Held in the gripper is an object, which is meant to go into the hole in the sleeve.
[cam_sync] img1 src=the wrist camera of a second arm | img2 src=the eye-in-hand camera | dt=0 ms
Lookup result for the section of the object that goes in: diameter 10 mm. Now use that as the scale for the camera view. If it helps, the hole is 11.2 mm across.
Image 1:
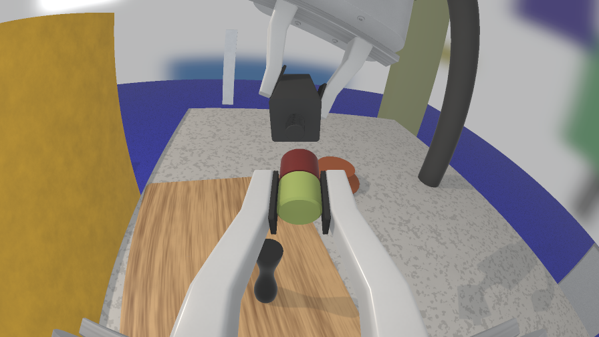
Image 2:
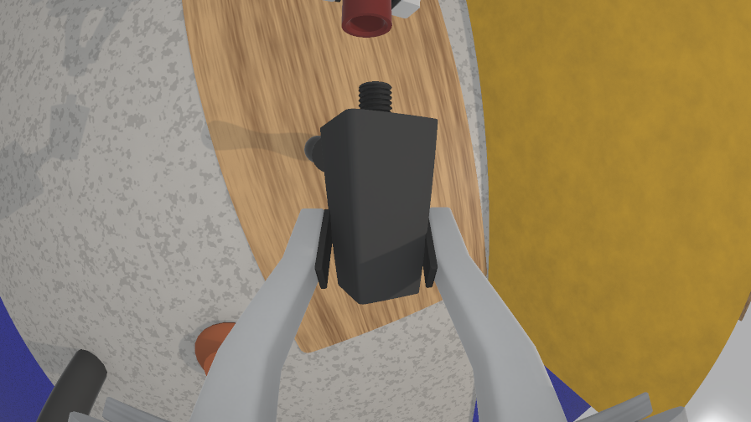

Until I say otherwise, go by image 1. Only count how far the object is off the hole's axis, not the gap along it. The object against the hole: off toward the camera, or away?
toward the camera
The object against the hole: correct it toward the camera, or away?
away
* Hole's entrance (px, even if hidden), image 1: [299, 163]
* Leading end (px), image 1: [295, 133]
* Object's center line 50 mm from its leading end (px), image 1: [296, 92]
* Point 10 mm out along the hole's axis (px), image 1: [299, 149]
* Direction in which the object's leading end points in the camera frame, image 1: [0.00, 0.67, -0.74]
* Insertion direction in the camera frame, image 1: [0.00, 0.67, -0.74]
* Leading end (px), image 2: [375, 86]
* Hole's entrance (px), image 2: [366, 26]
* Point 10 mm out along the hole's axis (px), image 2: [366, 53]
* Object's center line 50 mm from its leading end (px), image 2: [376, 254]
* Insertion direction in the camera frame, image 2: [-0.01, -1.00, -0.09]
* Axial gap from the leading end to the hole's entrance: 21 mm
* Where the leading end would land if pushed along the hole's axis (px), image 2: [374, 26]
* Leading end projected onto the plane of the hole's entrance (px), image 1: [294, 161]
